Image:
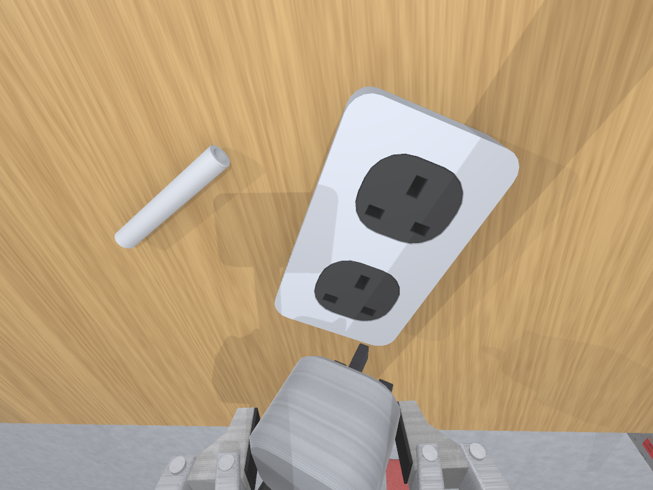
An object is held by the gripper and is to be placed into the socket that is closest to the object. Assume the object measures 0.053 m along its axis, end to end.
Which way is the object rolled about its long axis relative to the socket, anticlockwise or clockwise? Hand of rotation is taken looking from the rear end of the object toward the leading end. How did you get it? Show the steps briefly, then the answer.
Across its leading end, its midline runs from (334, 349) to (395, 373)
Matched to the socket, that would run from (336, 342) to (392, 379)
So it's rolled about 21° anticlockwise
So: anticlockwise
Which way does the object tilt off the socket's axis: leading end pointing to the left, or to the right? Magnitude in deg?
right, 21°
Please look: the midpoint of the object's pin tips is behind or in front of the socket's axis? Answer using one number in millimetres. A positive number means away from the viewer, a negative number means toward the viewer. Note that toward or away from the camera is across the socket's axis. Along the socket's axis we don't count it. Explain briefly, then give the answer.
Leading end at (363, 360), socket at (356, 293)
Gap along the axis ≈ 35.4 mm
Pushed straight in, it lands at (363, 304)
Its miss has a component of 10.9 px away from the viewer
Scale that way ≈ 1.42 px/mm
Offset = 10.9 / 1.42 = 7.7 mm
So: +7.7
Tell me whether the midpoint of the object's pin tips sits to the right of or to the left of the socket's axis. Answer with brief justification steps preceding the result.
Leading end at (363, 360), socket at (356, 293)
Gap along the axis ≈ 35.4 mm
Pushed straight in, it lands at (363, 304)
Its miss has a component of 6.8 px to the right
Scale that way ≈ 1.91 px/mm
Offset = 6.8 / 1.91 = 3.6 mm
So: right
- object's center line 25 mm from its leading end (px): (340, 413)
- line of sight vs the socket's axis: 42°
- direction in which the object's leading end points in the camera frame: [0.45, -0.52, 0.73]
